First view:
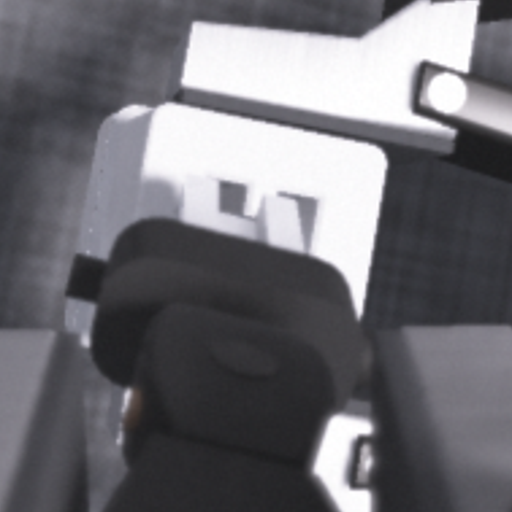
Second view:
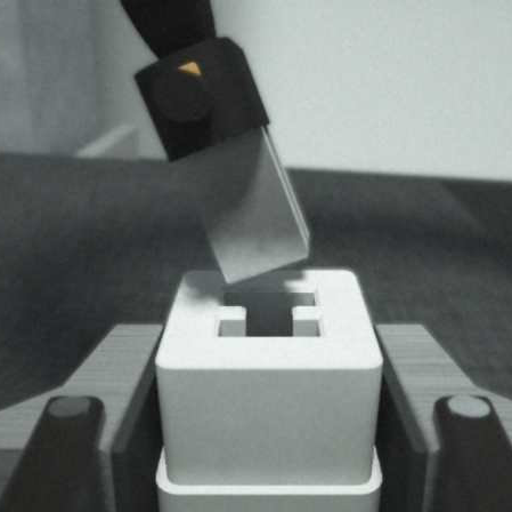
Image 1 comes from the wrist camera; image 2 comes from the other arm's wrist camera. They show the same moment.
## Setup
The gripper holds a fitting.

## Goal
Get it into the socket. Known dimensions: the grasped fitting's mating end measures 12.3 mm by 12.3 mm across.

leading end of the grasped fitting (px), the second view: x=271, y=260
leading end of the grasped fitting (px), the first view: x=226, y=235
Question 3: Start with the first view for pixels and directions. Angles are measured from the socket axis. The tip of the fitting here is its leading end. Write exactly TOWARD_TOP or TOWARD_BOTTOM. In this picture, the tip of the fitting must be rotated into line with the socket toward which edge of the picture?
TOWARD_BOTTOM
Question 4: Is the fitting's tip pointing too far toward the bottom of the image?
No
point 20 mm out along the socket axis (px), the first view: x=308, y=248
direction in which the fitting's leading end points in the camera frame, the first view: [-0.01, -0.30, 0.95]
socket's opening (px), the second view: x=269, y=309
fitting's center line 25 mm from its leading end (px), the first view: x=226, y=324
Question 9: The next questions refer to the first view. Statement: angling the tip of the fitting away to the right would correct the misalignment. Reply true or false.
false
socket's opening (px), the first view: x=254, y=246
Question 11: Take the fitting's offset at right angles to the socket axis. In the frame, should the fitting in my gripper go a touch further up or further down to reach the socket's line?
down
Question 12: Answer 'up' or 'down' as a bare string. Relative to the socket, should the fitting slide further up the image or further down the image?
down
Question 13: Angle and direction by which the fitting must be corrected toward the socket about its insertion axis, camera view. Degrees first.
3° counterclockwise
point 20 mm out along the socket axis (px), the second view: x=269, y=174
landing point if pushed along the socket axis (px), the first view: x=213, y=235
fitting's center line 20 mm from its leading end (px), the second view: x=220, y=131
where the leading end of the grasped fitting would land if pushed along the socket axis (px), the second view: x=271, y=294
